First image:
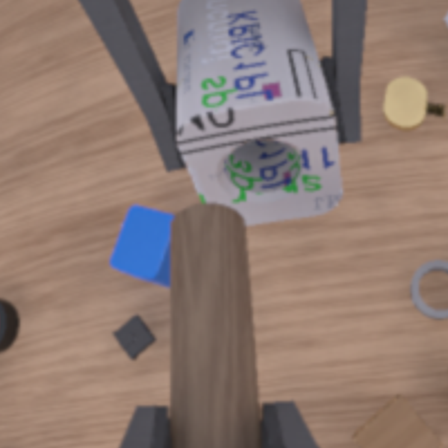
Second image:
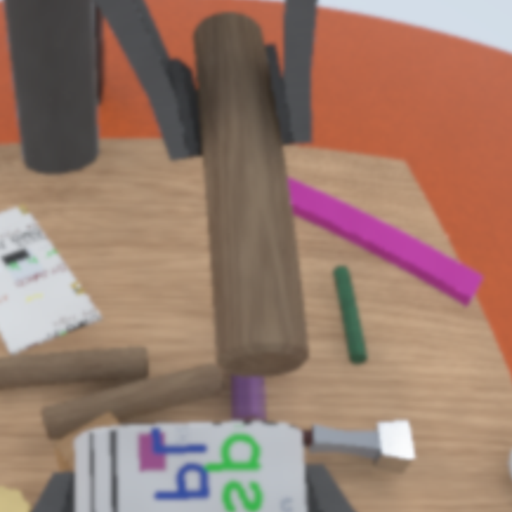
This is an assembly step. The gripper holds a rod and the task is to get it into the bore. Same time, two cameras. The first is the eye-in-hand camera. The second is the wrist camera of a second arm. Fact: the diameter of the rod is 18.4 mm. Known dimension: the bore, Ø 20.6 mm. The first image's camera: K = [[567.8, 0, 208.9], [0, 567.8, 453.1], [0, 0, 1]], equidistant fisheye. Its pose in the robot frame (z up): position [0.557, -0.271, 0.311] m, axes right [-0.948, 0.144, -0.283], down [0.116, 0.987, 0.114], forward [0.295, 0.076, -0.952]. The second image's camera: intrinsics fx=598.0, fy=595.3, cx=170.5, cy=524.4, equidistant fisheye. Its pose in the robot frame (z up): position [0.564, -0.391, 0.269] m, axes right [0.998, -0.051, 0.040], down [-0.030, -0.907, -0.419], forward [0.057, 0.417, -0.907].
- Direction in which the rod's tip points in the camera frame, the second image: [0.03, 1.00, -0.06]
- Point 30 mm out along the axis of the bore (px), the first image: (274,264)
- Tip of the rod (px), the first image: (207,222)
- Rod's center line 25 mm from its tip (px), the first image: (211,309)
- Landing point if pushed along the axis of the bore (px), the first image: (205,176)
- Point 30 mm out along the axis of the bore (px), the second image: (184,308)
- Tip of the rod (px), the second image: (263,365)
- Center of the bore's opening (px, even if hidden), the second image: (190,450)
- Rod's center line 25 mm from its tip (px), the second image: (253,255)
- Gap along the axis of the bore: 16 mm
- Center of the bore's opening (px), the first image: (263,172)
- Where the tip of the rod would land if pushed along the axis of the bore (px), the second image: (268,445)
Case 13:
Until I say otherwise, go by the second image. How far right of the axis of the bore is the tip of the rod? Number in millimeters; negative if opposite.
15
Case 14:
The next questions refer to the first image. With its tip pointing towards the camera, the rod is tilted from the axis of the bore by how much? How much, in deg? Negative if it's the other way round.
0
